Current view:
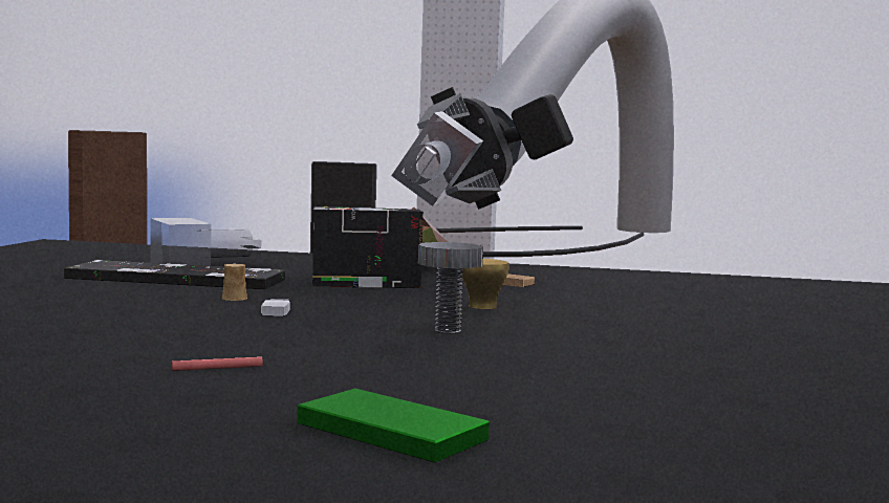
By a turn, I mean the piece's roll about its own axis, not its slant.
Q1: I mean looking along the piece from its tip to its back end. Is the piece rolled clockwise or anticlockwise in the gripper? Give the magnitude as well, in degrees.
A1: 31 degrees anticlockwise
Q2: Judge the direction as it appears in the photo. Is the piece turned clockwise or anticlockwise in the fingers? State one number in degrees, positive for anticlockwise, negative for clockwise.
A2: 31
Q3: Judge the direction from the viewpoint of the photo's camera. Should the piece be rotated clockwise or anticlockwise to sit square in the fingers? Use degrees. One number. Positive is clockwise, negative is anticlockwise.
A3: 31
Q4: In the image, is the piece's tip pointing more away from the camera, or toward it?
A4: toward
